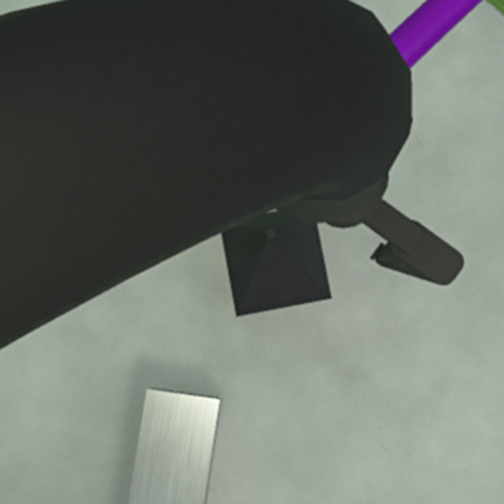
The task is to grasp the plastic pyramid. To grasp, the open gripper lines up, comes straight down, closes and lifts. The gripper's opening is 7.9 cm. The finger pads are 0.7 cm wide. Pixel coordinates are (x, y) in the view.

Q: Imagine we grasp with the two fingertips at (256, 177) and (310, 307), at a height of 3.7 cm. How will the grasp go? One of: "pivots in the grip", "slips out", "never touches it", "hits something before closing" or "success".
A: success
